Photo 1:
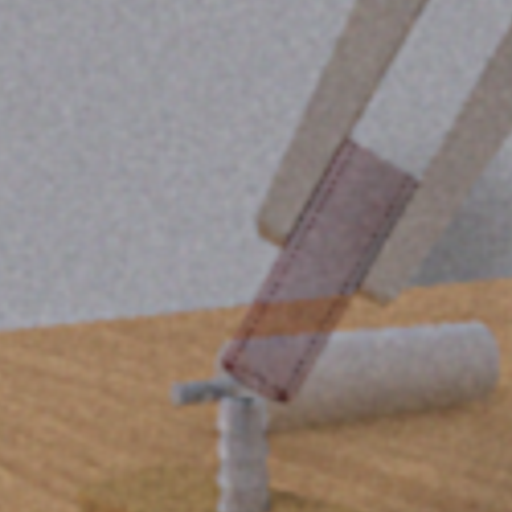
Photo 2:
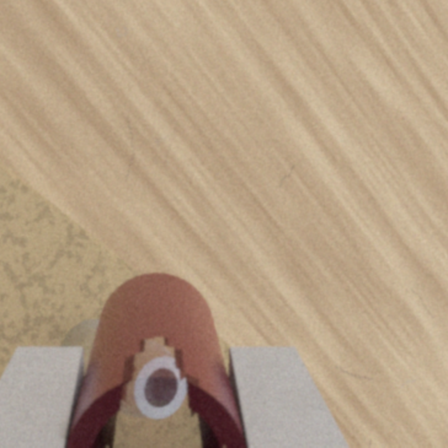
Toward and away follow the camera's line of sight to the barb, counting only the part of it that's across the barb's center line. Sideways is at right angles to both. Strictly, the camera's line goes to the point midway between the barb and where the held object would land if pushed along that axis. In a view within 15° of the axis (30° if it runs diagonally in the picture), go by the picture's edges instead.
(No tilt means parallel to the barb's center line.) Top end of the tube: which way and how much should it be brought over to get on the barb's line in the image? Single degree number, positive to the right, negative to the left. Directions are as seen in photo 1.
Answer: -30°

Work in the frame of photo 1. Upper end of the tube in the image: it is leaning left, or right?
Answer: right

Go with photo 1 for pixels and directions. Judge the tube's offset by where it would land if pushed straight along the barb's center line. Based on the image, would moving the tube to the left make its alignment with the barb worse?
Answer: No

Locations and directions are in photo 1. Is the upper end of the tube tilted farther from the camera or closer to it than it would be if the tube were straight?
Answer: closer

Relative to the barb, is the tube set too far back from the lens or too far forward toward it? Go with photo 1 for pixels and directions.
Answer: Too far forward toward the lens, 9 mm.

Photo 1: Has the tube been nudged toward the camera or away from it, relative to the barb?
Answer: Toward it
